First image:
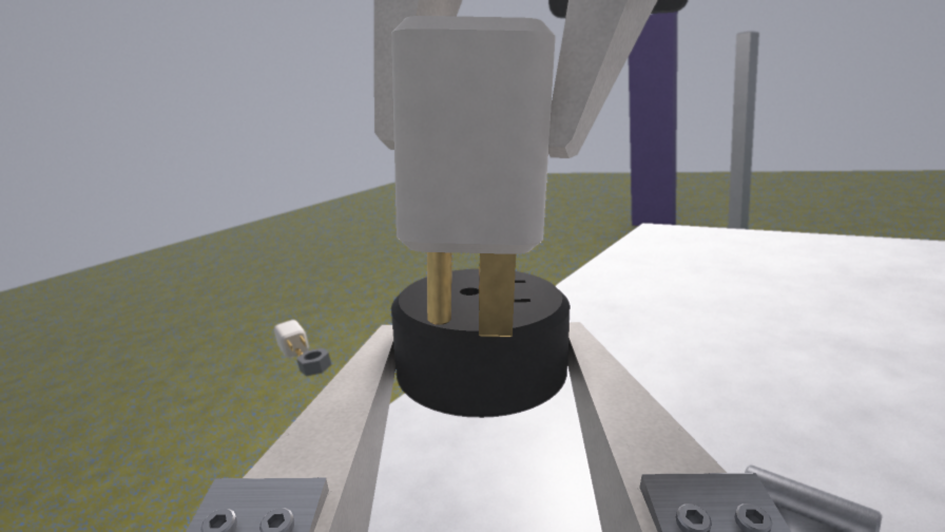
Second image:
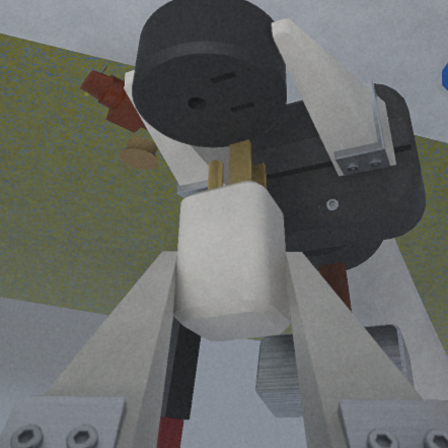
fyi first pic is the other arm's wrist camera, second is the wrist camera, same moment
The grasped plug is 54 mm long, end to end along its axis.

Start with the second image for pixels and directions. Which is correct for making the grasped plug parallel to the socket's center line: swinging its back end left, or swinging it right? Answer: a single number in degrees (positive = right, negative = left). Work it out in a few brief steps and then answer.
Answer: Leading end at (232, 158)
50 mm back along its center line: (232, 313)
If it were straight, that would be at (229, 316)
The difference has a component of 3.3 px right
At about 3.82 px/mm, that's 3.3 / 3.82 = 0.9 mm
Its back end leans asin(0.9 / 50) = 1° that way, so its leading end points left
So: -1
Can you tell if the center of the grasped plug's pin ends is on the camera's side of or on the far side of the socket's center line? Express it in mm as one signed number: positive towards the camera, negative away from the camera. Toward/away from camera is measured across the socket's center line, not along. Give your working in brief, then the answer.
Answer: The second image: leading end at (232, 158), socket at (216, 98)
The first image: leading end at (468, 321), socket at (493, 291)
Let g be the gap along the axis, d the offset away from the second image's camera, and s the offset to the right in the second image
s ≈ 5.5 mm
In the second image it looks 18.4 mm out along the axis: 0.75 g + 0.66 d - 0.02 s = 18.4
In the first image it looks -6.1 mm out along the axis: 0.93 g - 0.34 d - 0.15 s = -6.1
Solving: g = 3.2 mm, d = 24.4 mm
So: -24.4
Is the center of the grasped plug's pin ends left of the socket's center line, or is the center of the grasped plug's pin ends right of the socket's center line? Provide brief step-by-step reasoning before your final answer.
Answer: Leading end at (232, 158), socket at (216, 98)
Gap along the axis ≈ 3.2 mm
Pushed straight in, it lands at (233, 150)
Its miss has a component of 18.5 px right
Scale that way ≈ 3.38 px/mm
Offset = 18.5 / 3.38 = 5.5 mm
So: Right
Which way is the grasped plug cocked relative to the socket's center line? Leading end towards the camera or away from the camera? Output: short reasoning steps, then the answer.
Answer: Leading end at (232, 158)
50 mm back along its center line: (232, 313)
If it were straight, that would be at (229, 316)
The difference has a component of 2.9 px towards the camera
At about 1.06 px/mm, that's 2.9 / 1.06 = 2.7 mm
Its back end leans asin(2.7 / 50) = 3° that way, so its leading end points away from the camera
So: Away
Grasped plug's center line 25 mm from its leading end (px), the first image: (470, 197)
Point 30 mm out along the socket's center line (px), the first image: (492, 169)
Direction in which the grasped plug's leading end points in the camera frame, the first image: [-0.02, 0.96, 0.28]
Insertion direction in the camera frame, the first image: [0.02, 0.95, 0.32]
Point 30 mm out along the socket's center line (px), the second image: (211, 193)
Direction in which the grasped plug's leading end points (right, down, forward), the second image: [0.01, -0.84, 0.54]
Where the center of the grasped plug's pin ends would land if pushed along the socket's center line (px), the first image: (469, 336)
